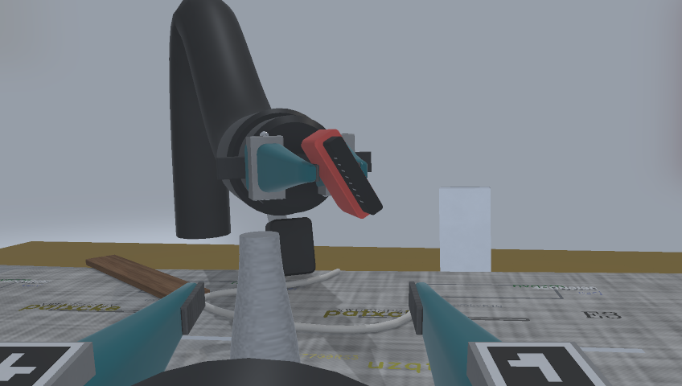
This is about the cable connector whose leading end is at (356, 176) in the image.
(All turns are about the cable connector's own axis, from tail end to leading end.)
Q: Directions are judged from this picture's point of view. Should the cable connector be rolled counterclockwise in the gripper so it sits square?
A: no
